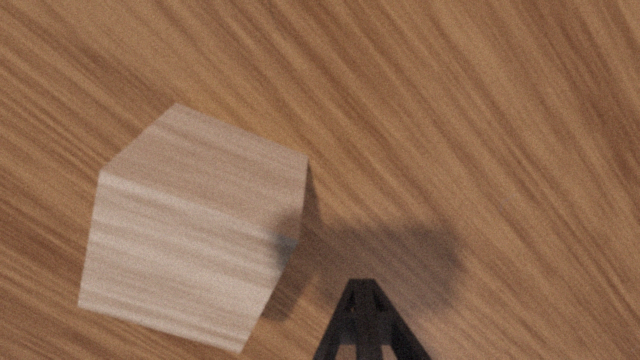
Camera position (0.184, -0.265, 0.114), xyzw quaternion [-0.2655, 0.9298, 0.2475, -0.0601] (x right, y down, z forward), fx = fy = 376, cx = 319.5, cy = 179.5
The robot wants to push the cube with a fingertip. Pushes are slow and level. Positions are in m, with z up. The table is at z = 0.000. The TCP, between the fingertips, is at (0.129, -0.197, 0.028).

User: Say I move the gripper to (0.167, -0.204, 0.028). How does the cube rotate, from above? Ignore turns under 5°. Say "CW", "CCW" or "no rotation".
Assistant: CCW
